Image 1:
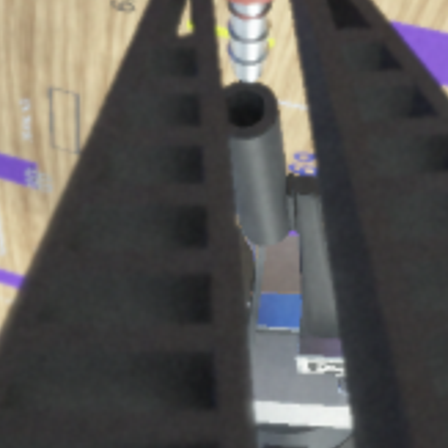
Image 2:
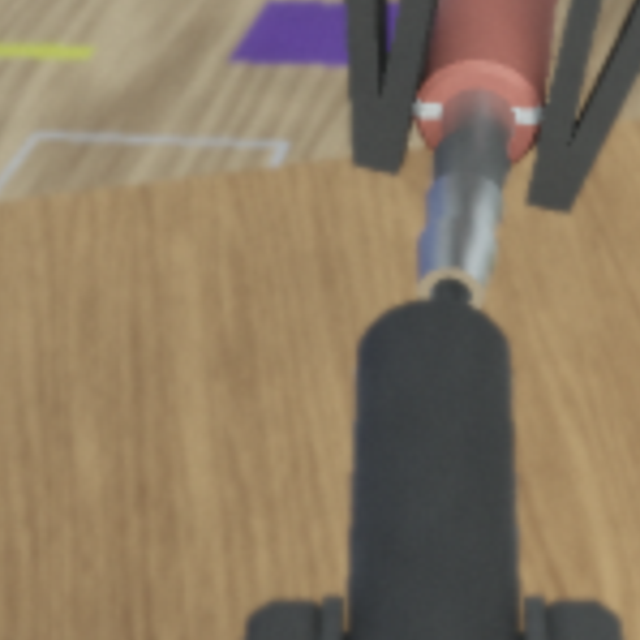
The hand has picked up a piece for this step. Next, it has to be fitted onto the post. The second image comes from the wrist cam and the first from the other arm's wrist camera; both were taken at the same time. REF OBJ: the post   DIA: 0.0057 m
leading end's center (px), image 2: (433, 357)
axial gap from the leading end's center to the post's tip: 9 mm
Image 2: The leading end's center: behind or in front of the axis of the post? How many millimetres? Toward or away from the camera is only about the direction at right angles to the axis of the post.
in front, 2 mm
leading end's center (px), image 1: (244, 108)
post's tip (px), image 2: (450, 295)
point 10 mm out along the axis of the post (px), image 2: (435, 387)
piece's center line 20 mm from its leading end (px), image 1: (255, 164)
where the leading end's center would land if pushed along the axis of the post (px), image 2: (447, 274)
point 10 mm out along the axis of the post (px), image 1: (247, 101)
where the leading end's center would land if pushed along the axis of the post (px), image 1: (245, 77)
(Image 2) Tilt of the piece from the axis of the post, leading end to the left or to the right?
left
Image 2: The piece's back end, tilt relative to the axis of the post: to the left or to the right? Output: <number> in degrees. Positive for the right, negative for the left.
5.7
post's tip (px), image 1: (248, 67)
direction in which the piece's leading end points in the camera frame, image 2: [0.00, -0.67, 0.74]
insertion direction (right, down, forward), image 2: [0.10, -0.66, 0.75]
